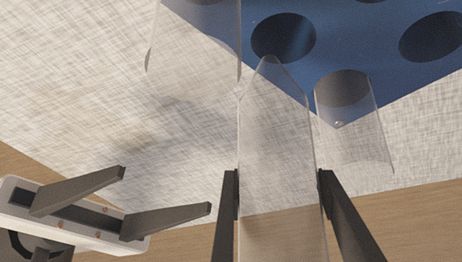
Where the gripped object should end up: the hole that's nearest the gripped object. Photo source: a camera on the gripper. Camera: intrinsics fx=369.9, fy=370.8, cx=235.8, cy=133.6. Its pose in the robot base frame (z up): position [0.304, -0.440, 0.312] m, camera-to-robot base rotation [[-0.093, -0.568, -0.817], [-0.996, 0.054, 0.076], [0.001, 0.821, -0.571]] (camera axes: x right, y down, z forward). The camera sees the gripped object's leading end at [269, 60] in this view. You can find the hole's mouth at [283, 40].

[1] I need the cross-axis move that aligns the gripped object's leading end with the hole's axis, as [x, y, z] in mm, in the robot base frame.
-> [3.7, -6.8, 0.0]

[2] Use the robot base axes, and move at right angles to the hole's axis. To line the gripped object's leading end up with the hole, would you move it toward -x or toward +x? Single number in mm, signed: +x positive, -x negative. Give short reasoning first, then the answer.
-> Move to the right ≈ 7.0 mm, along [0.06, -1.00, 0.00]
Move further from the camera ≈ -3.3 mm, along [-1.00, -0.06, 0.00]
x: 7.0 × 0.06 + -3.3 × -1.0 = 3.7 mm
Final answer: 3.7

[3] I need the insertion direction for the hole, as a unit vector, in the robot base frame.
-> [0.00, 0.00, -1.00]

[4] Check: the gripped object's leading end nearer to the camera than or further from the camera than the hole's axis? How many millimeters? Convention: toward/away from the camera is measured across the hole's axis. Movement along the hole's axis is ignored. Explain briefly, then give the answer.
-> Tip at [269, 60], hole at [283, 40]
Gap along the axis ≈ 8.3 mm
Pushed straight in, it lands at [268, 47]
Its miss has a component of 5.5 px further from the camera
Scale that way ≈ 1.69 px/mm
Offset = 5.5 / 1.69 = 3.3 mm
Final answer: 3.3 mm further

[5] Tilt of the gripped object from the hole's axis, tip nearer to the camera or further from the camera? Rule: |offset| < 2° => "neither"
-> neither

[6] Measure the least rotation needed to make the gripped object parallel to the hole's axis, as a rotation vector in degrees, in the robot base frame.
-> [0, 1, 0]

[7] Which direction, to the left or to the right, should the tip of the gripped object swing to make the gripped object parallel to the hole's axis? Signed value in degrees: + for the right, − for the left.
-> 0
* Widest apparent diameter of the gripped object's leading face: 16 px
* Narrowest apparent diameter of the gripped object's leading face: 11 px
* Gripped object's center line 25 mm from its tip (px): [272, 104]
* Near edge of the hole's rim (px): [281, 12]
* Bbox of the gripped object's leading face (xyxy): [261, 54, 277, 66]
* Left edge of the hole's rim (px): [250, 44]
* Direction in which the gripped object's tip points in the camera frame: [0.00, -0.83, 0.56]
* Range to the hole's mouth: 17.2 cm
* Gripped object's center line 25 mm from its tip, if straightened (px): [272, 104]
